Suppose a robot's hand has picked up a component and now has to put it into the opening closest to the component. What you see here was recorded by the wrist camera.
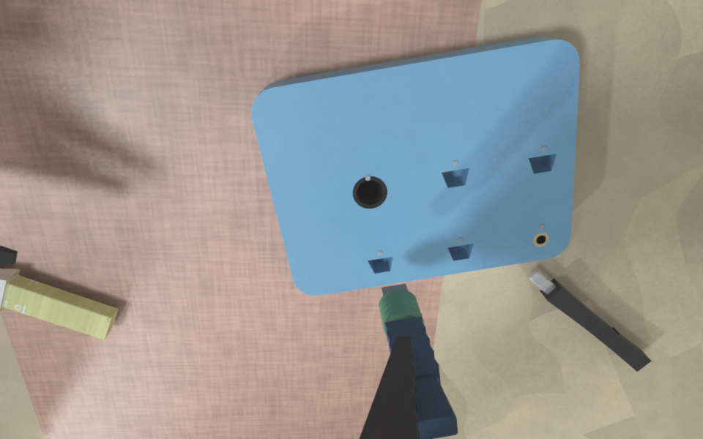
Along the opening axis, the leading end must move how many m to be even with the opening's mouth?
0.019 m
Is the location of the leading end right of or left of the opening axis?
Right
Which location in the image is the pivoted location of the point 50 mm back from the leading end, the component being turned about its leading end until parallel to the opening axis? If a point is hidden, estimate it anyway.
x=416, y=389
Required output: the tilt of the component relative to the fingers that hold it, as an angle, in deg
12.5°
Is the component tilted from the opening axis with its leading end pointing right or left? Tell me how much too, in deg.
Left, 1.4°
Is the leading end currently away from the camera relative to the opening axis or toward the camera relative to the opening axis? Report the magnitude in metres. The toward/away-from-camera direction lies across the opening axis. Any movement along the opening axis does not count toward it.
Away, 0.001 m
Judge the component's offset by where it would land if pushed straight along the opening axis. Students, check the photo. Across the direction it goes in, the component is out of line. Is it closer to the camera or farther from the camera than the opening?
Farther
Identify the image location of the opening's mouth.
x=381, y=265
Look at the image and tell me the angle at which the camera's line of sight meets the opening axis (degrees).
31.0°
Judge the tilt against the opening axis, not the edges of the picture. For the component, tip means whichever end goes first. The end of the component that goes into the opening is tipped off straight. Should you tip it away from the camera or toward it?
toward
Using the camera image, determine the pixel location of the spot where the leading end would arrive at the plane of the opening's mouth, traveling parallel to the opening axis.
x=388, y=265
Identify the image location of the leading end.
x=394, y=291
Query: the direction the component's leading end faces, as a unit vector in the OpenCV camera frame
[-0.06, -0.37, 0.93]
